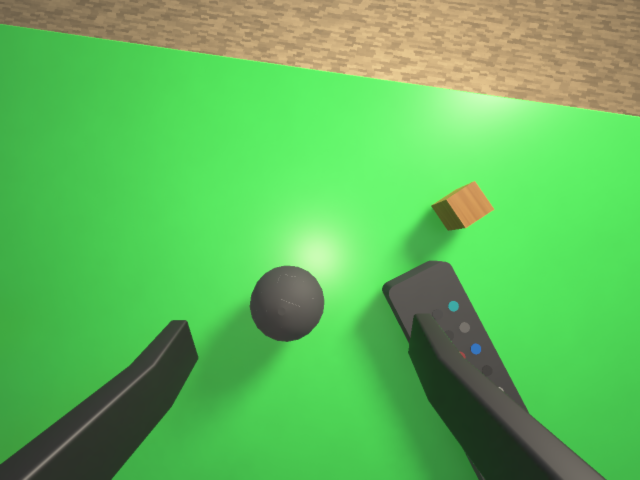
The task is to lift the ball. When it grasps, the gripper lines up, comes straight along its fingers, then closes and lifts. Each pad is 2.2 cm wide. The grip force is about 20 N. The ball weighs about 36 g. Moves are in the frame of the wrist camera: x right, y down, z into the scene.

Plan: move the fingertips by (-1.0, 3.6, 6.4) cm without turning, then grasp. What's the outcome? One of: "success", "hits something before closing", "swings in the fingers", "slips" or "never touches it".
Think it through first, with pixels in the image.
Open fingertips: (227, 353) and (360, 350)
Their height above the table: 1.6 cm
Way in: clear.
Between the pads: nothing. They close 0.2 cm to the side of it.
Answer: never touches it

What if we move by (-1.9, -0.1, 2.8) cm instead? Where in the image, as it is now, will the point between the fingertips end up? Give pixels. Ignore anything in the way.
(269, 315)

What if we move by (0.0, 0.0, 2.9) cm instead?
(305, 316)

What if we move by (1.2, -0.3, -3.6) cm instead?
(336, 380)

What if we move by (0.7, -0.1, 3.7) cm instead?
(318, 309)
